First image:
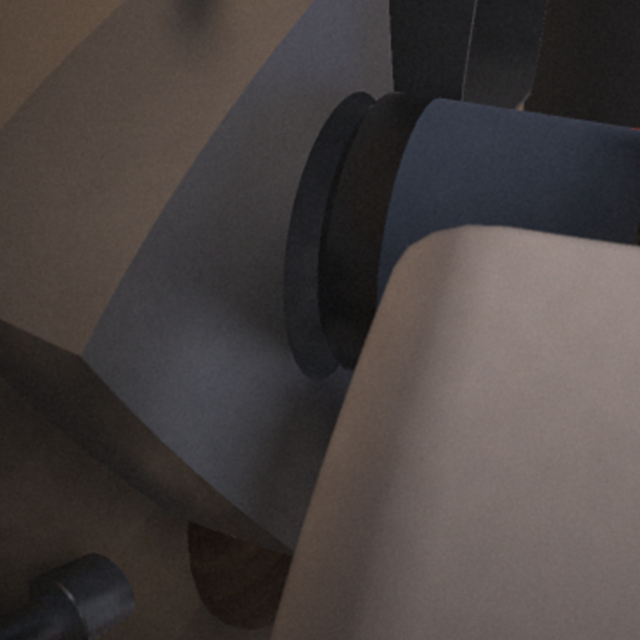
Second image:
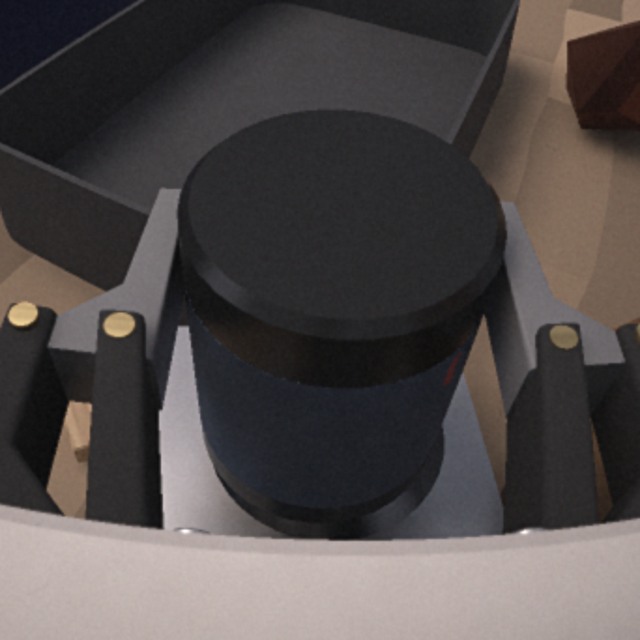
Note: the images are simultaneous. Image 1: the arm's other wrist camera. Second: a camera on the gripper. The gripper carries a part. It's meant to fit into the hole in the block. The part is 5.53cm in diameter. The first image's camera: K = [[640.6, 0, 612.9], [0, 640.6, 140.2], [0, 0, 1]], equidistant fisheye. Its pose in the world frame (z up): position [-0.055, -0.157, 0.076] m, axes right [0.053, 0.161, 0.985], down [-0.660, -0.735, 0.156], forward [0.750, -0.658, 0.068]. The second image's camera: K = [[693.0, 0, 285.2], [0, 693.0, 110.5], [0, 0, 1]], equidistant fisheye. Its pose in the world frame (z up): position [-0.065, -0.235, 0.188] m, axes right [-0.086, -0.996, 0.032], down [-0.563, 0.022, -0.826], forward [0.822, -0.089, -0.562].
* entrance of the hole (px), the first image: (344, 237)
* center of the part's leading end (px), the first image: (367, 230)
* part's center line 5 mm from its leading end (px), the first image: (391, 235)
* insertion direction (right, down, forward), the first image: [-0.99, -0.16, -0.07]
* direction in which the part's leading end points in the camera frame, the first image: [-0.99, -0.15, -0.06]
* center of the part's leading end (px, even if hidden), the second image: (318, 422)
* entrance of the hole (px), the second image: (327, 433)
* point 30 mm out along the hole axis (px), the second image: (338, 366)
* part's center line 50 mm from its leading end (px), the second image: (334, 289)
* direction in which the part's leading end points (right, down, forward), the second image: [-0.03, 0.82, 0.57]
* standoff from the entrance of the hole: 5.1 mm
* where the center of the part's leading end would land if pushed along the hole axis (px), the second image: (316, 432)
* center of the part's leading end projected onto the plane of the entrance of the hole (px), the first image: (343, 226)
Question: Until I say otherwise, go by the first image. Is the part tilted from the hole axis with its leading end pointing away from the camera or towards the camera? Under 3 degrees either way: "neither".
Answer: neither
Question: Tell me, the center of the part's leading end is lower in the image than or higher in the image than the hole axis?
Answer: higher
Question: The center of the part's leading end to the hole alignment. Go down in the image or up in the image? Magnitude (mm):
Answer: down, 2.1 mm
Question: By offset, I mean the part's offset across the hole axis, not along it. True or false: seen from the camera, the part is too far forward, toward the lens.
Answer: True
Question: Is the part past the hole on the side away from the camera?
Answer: No
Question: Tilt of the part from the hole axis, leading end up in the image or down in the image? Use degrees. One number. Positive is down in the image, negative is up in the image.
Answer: 0
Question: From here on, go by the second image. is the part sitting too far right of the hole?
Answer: no
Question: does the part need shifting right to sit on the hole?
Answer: yes
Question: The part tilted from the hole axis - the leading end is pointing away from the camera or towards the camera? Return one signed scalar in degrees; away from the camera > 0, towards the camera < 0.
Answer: 0
